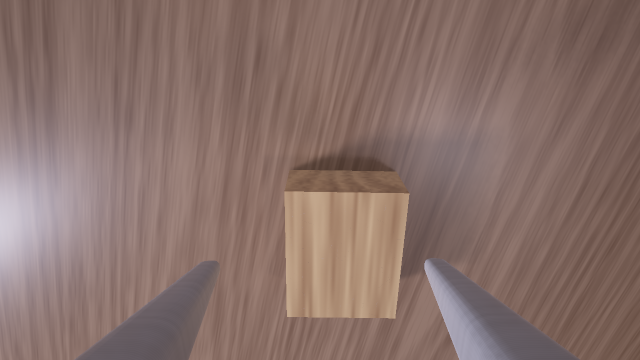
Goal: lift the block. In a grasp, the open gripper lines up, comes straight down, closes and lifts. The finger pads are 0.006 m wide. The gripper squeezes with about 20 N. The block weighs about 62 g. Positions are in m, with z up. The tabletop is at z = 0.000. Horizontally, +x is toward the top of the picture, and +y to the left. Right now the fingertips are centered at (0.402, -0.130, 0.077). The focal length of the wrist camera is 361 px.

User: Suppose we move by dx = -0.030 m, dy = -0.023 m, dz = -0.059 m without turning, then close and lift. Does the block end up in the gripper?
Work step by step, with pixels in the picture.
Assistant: Open fingertips: (304, 249) and (432, 247)
Their height above the table: 0.018 m
Way in: a finger hits the block at (294, 257).
Answer: No
